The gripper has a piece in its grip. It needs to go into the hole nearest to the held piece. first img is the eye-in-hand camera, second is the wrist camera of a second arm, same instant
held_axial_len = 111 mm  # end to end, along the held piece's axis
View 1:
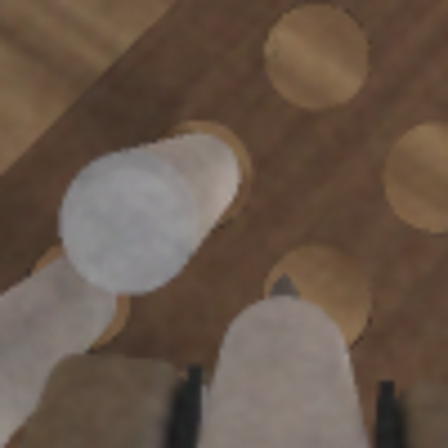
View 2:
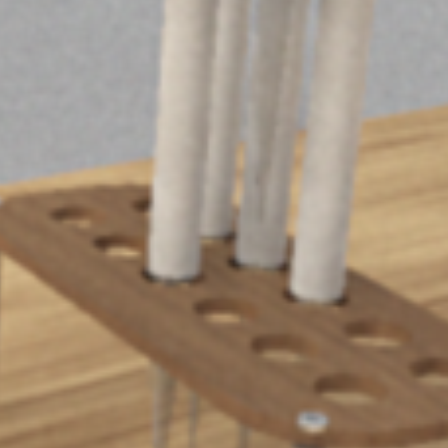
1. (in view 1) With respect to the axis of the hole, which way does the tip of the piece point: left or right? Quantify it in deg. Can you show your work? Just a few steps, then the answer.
Tip at (284, 281)
50 mm back along its center line: (283, 381)
If it were straight, that would be at (276, 366)
The difference has a component of 7.6 px right
At about 16.18 px/mm, that's 7.6 / 16.18 = 0.5 mm
Its back end leans asin(0.5 / 50) = 1° that way, so its tip points left
So: 1 degree left
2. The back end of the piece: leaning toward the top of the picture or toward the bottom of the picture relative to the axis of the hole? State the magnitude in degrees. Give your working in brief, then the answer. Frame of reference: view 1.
Tip at (284, 281)
50 mm back along its center line: (283, 381)
If it were straight, that would be at (276, 366)
The difference has a component of 14.9 px toward the bottom of the picture
At about 17.05 px/mm, that's 14.9 / 17.05 = 0.9 mm
Its back end leans asin(0.9 / 50) = 1° that way, so its tip points toward the top of the picture
So: 1 degree down
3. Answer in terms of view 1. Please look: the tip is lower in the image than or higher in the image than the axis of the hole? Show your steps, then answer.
Tip at (284, 281), hole at (317, 301)
Gap along the axis ≈ 14.4 mm
Pushed straight in, it lands at (286, 265)
Its miss has a component of 35.8 px toward the top of the picture
Scale that way ≈ 10.36 px/mm
Offset = 35.8 / 10.36 = 3.5 mm
So: Higher
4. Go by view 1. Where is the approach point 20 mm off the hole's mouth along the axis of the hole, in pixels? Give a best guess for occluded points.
(320, 328)
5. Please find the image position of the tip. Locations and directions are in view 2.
(259, 221)
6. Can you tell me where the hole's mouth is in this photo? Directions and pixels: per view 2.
(226, 309)
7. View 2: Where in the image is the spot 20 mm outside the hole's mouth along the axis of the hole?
(236, 189)
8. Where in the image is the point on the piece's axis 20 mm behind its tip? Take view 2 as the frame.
(268, 97)
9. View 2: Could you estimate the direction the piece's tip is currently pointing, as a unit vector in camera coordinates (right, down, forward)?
[-0.03, 0.91, 0.40]
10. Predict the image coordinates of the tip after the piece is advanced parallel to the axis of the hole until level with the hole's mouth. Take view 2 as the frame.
(251, 306)
